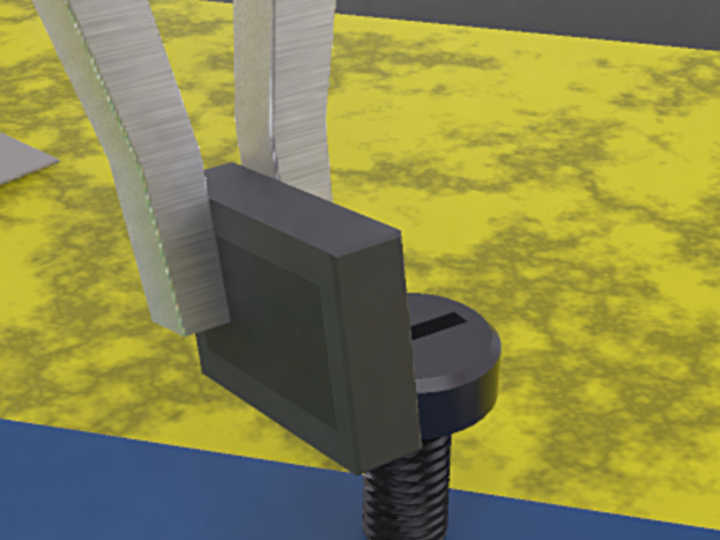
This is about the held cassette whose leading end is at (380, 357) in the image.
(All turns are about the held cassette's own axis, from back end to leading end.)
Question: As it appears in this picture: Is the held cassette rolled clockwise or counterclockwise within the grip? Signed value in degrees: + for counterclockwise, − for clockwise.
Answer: 1
